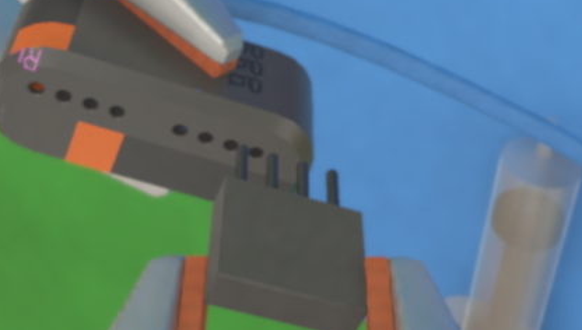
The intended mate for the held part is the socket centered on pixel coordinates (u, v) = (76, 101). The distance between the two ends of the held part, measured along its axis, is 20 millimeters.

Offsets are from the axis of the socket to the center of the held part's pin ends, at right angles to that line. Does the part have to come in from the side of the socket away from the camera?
No

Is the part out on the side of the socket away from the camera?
No

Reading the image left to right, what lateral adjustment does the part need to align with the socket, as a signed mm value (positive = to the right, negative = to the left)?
-26 mm

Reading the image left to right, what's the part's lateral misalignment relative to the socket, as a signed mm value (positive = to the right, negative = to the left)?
+26 mm

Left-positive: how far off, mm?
-26 mm
